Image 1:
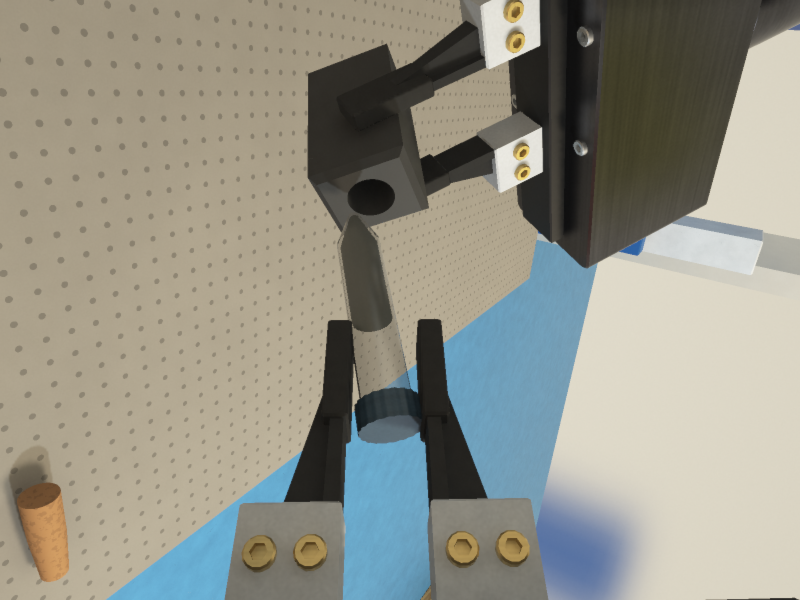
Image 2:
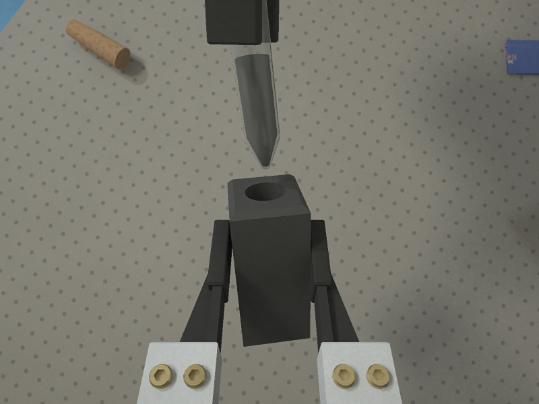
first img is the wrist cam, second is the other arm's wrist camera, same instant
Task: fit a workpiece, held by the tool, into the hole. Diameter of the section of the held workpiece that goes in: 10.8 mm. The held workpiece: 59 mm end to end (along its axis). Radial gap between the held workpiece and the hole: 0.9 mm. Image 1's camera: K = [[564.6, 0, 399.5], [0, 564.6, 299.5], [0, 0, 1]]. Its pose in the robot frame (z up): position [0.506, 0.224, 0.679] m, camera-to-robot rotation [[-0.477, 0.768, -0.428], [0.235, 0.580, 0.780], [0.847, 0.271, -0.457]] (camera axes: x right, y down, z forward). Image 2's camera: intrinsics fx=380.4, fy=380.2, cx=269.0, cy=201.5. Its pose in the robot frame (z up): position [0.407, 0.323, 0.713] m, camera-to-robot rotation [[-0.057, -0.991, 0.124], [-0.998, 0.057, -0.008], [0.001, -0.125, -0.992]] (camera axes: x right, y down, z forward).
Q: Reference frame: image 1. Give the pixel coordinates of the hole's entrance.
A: (371, 197)
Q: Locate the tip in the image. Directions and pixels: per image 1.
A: (353, 216)
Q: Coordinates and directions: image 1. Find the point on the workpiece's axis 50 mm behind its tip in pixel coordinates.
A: (384, 389)
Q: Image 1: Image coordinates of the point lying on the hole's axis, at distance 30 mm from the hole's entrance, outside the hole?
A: (379, 285)
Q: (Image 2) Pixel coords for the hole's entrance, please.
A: (265, 191)
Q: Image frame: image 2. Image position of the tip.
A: (266, 167)
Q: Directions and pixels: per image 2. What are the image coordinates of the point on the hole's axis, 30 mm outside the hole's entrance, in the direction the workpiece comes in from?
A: (259, 91)
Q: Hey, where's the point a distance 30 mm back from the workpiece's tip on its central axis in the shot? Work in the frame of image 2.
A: (253, 67)
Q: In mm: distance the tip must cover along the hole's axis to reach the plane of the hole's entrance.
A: 5.8 mm
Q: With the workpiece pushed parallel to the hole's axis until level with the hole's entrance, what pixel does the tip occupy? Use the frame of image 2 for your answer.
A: (266, 184)
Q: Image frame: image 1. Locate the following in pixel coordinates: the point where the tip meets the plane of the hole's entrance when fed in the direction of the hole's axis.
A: (352, 200)
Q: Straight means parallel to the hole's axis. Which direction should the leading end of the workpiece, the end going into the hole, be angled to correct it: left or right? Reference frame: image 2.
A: left
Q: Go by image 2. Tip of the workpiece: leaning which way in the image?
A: Right
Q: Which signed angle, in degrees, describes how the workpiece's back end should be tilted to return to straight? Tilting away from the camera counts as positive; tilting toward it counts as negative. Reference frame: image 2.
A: +4°
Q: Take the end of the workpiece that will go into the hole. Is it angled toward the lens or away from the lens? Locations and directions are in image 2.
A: Away from the lens
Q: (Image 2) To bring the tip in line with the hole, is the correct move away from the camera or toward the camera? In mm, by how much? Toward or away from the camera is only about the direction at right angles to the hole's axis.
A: Toward, 4.9 mm
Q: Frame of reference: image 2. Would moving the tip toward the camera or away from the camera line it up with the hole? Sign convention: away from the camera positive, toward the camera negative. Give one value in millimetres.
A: -4.9
